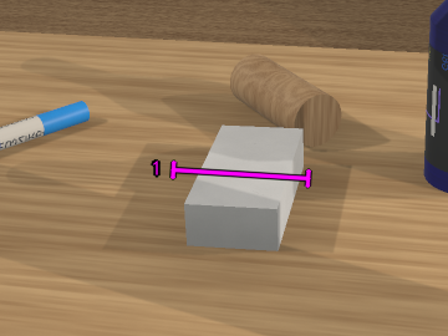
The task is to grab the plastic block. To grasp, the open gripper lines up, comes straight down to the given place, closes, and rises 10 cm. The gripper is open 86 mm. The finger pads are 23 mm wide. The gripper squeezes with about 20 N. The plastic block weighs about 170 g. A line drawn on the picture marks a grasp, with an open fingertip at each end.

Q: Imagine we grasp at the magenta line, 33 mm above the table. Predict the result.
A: The fingers miss it, and close on air.
